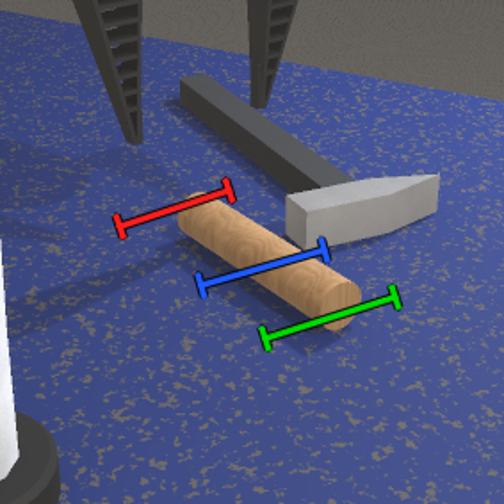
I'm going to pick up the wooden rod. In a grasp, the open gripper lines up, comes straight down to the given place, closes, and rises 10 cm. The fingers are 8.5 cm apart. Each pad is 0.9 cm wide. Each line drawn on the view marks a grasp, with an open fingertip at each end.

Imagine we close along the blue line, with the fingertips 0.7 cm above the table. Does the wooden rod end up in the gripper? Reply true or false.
true
